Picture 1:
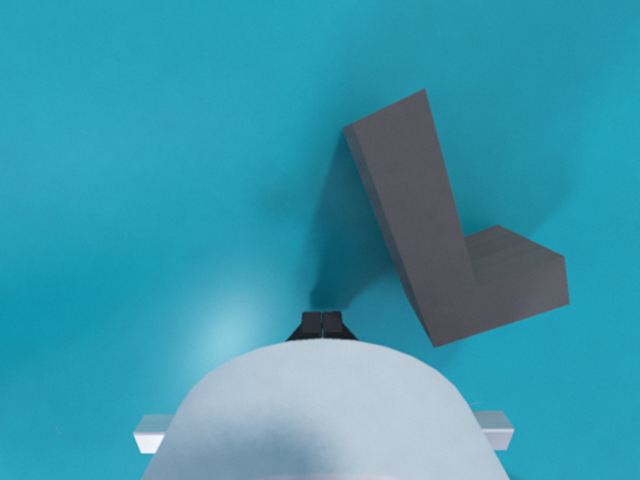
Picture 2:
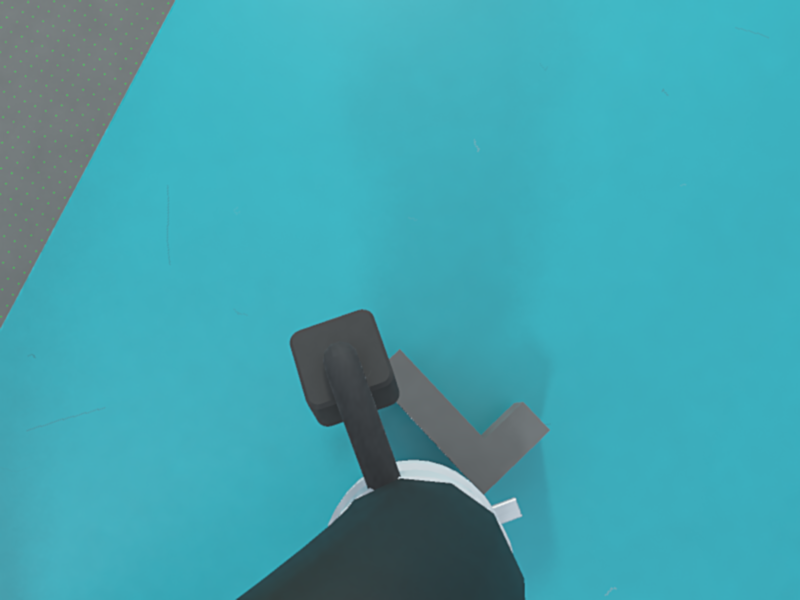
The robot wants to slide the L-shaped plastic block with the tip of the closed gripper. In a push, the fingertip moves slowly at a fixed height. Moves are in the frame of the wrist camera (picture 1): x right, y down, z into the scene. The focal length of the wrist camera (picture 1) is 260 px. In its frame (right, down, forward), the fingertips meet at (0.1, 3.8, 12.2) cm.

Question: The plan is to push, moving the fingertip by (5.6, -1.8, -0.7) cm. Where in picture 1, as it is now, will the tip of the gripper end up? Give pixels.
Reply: (448, 285)

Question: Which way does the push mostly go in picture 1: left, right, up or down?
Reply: right

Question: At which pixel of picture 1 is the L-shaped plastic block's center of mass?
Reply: (434, 238)

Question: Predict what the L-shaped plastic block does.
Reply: It slides, and turns counterclockwise by about 35° (seen from above).
